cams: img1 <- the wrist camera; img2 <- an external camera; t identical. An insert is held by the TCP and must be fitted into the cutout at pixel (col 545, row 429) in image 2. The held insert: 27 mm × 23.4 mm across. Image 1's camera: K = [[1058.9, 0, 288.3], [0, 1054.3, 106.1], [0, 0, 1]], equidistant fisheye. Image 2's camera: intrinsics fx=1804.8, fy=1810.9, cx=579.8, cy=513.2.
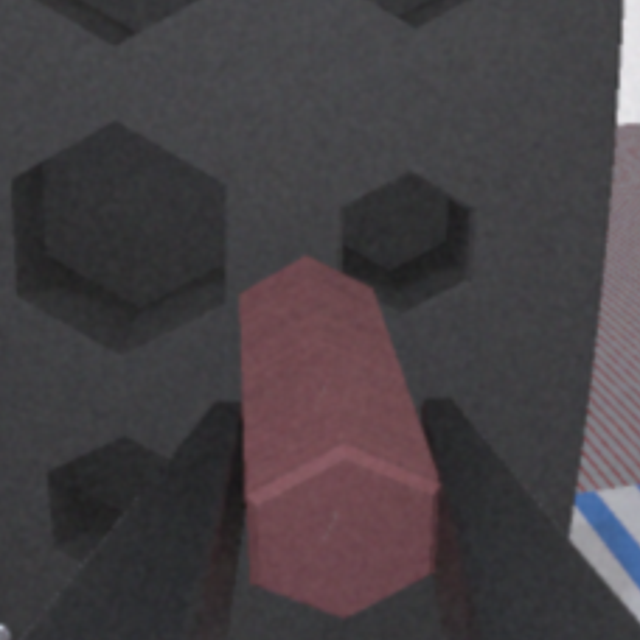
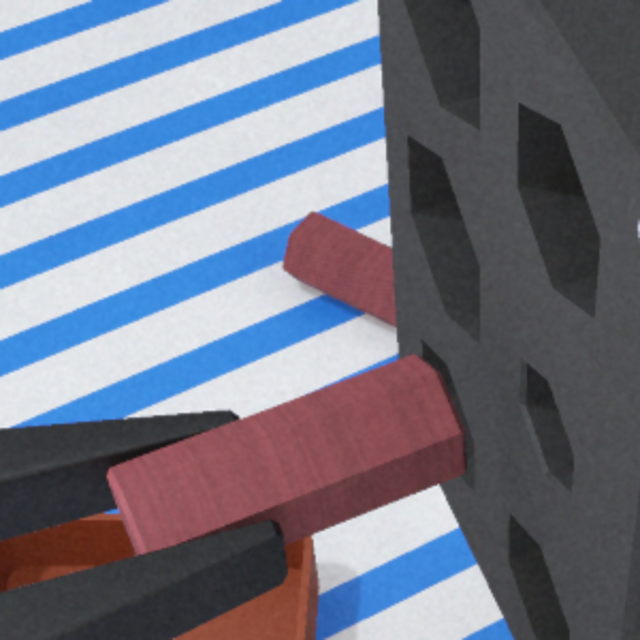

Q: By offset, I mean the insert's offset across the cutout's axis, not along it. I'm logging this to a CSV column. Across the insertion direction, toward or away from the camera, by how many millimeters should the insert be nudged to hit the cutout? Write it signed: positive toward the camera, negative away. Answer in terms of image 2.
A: 19.3

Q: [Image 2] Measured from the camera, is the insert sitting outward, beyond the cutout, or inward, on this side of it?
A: Outward

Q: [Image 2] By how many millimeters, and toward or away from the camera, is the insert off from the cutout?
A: 19.3 mm away from the camera.

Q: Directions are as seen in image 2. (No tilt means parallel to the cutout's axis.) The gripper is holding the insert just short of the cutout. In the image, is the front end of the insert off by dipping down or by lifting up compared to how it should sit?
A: up

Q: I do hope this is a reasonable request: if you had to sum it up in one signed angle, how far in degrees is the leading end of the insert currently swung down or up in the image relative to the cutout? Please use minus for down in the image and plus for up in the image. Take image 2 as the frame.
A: +3°

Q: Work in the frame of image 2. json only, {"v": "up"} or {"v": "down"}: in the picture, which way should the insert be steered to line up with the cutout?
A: {"v": "down"}

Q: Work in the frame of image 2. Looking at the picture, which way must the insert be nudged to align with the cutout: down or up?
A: Down

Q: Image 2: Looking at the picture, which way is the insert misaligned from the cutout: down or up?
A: Up
